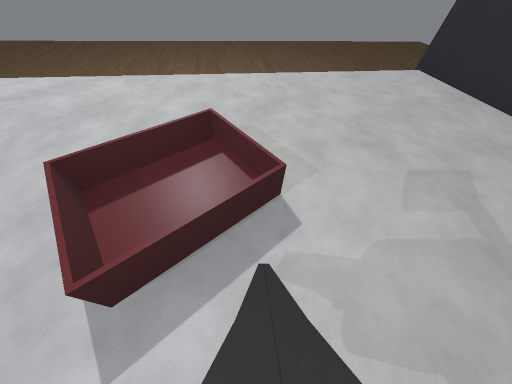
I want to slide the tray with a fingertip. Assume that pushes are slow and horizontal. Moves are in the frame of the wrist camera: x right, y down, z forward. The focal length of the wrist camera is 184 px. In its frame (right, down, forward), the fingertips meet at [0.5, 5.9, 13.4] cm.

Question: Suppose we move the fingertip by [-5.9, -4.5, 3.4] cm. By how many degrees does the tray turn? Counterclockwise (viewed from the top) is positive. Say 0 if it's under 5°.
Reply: 0
